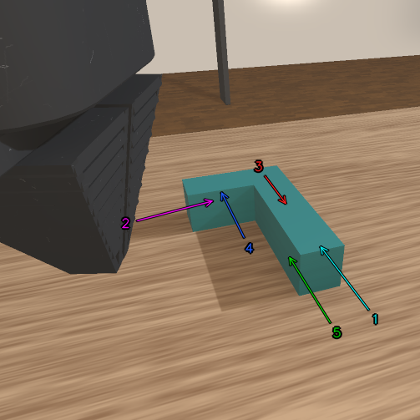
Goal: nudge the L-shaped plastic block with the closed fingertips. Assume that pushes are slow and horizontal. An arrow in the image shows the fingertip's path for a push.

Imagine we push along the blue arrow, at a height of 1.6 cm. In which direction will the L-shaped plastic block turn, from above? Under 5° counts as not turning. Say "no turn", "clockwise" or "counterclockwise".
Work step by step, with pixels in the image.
The push goes from (244, 237) to (221, 192).
In the image, it goes mostly up.
The center of mass is at (265, 214). Projected to the push's height, it's at (265, 207).
The push's line passes left of the center of mass.
Pushing up, left of the center of mass, turns it clockwise.
Answer: clockwise
